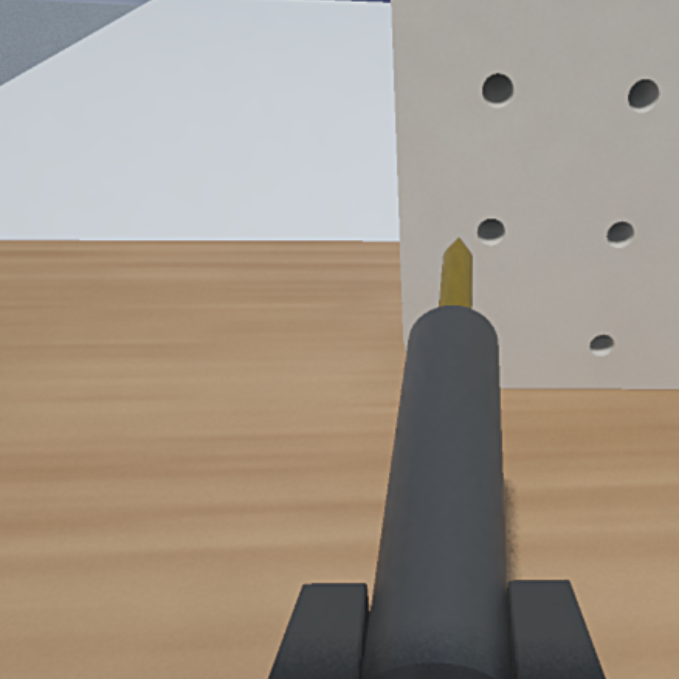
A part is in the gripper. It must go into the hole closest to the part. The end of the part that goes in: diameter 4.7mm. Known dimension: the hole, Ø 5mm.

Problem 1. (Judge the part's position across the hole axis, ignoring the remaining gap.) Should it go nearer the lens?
No

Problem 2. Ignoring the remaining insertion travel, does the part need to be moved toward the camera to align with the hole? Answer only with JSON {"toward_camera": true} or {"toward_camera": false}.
{"toward_camera": false}

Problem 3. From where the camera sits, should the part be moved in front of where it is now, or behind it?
behind

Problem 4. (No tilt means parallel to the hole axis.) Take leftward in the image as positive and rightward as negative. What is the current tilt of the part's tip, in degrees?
-2.5°

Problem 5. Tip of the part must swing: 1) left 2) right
1

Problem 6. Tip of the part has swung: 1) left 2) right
2

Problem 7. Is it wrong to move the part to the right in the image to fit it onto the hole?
No

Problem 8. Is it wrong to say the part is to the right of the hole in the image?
Yes

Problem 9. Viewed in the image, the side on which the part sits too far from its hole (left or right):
Left
